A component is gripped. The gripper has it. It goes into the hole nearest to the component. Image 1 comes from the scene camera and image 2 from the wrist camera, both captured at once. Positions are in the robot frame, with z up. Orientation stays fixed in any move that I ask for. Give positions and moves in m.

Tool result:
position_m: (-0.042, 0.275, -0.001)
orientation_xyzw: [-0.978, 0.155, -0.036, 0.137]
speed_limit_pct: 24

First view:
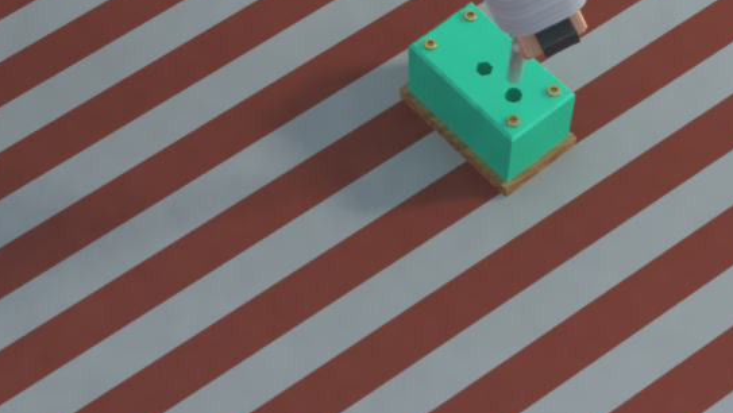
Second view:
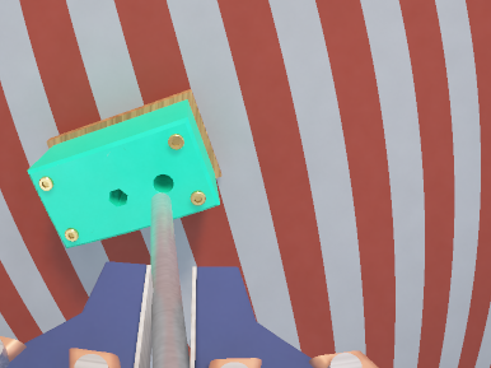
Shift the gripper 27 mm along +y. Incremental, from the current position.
(0.000, 0.027, 0.000)
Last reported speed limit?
24%
